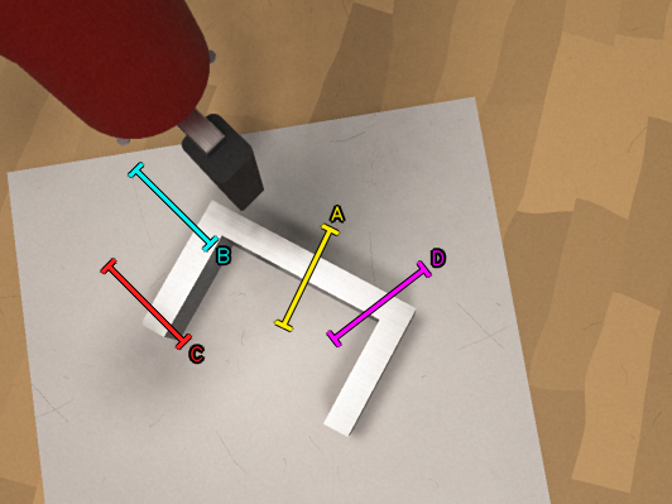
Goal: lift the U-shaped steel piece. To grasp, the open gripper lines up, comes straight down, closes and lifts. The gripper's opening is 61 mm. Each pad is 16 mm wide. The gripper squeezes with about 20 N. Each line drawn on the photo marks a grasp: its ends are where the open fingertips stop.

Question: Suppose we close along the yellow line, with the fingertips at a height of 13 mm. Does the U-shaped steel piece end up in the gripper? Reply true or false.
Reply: true
